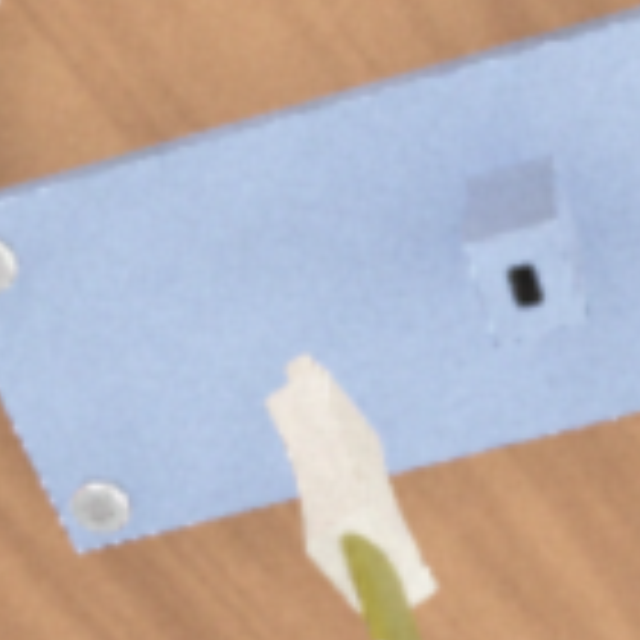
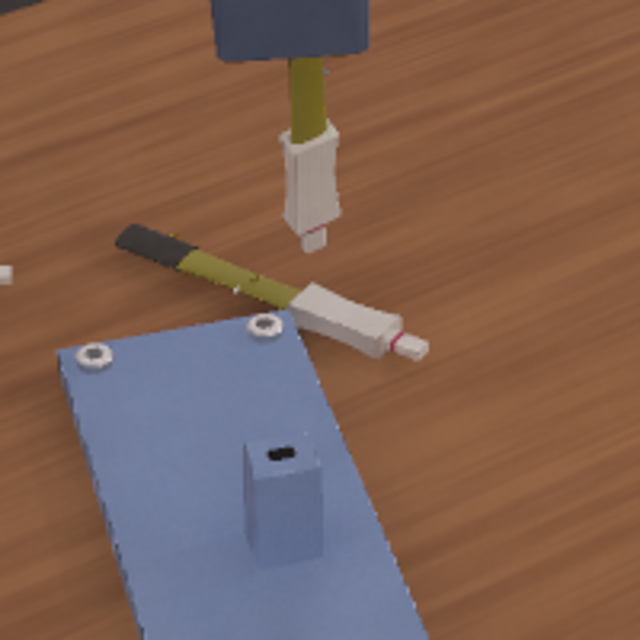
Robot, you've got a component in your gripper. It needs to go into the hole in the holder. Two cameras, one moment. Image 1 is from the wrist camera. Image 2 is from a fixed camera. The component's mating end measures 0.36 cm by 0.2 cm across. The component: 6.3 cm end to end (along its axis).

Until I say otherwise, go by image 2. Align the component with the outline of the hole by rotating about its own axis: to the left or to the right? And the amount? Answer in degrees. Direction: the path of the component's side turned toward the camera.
Unclear from this view: probably between 18° left and 11° right. A closer look or another angle would help.

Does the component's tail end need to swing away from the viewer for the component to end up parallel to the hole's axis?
yes

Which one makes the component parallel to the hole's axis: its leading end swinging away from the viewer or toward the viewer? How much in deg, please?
toward, 15°

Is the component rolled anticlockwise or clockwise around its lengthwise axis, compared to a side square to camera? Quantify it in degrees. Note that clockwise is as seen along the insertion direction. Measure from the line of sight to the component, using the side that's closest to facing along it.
Unclear from this view: probably between 1° anticlockwise and 50° anticlockwise. A closer look or another angle would help.

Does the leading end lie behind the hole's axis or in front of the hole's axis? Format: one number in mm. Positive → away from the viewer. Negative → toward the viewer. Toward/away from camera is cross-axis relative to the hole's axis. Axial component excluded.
15.4
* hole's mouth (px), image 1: [525, 286]
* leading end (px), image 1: [308, 376]
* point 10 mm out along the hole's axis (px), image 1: [525, 335]
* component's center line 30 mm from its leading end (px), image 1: [388, 615]
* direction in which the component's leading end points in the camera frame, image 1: [-0.25, -0.44, 0.86]
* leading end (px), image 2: [313, 245]
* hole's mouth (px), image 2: [281, 453]
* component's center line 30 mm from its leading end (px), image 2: [308, 112]
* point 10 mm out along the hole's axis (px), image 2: [280, 400]
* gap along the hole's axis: 26.9 mm
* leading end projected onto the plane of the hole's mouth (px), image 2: [316, 389]
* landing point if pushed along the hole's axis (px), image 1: [345, 234]

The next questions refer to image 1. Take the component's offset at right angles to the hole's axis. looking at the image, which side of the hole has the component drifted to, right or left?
left

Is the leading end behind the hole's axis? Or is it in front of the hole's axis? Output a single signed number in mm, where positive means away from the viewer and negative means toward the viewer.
-2.8

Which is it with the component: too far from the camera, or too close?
Too close to the camera, 2.8 mm.

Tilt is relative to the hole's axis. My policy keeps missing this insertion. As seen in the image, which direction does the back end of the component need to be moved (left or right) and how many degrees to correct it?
Left, 15 degrees
